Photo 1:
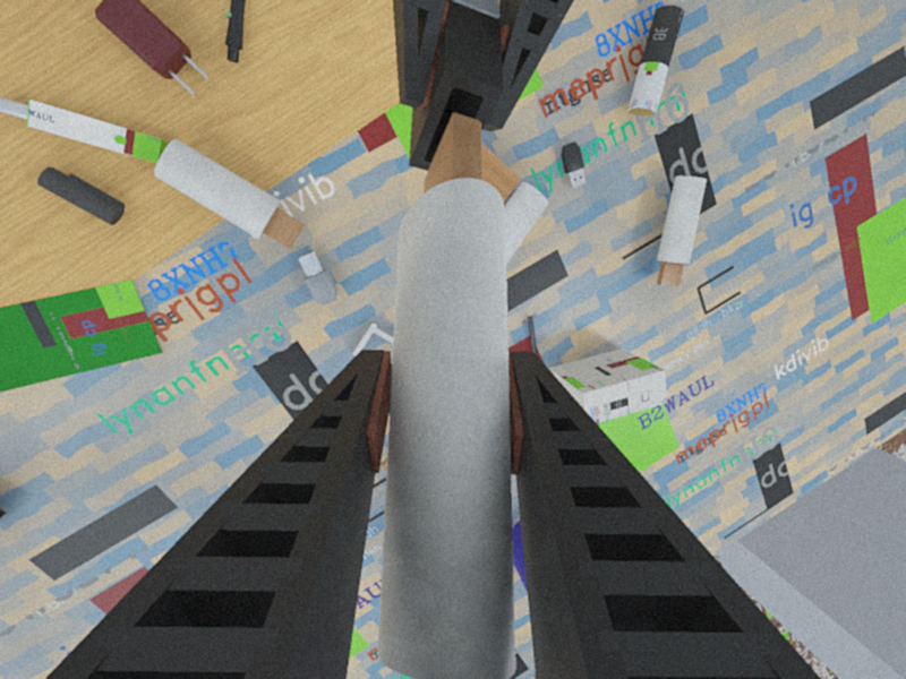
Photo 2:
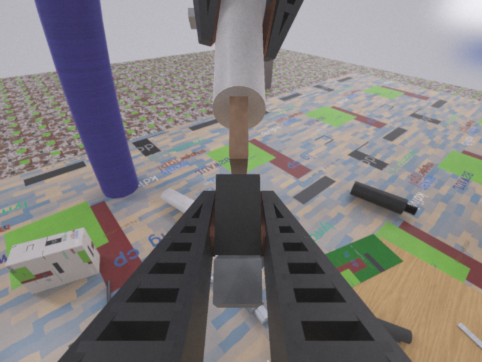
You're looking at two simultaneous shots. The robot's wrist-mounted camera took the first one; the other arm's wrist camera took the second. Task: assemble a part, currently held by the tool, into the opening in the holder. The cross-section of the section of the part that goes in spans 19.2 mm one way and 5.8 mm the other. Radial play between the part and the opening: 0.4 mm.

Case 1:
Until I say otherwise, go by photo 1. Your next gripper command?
It's lined up and straight, so slide it straight in.

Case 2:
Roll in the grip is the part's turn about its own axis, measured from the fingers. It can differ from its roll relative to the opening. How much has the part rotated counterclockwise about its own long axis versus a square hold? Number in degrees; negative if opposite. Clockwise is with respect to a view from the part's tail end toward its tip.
-19.7
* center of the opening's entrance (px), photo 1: [451, 131]
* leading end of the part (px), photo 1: [450, 151]
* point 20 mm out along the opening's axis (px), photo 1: [450, 206]
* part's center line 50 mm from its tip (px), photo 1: [447, 380]
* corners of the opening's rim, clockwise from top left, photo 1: [453, 86], [484, 97], [450, 168], [423, 160]
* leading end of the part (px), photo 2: [238, 167]
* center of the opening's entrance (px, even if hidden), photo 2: [238, 184]
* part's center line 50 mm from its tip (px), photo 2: [239, 40]
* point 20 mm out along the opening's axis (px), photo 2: [238, 127]
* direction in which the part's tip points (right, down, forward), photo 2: [0.00, 0.97, -0.24]
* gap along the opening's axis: 5.7 mm
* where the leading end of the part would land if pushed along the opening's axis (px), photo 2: [238, 184]
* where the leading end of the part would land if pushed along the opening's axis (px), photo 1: [450, 131]

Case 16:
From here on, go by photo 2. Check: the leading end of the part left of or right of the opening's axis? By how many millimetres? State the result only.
right, 0.2 mm
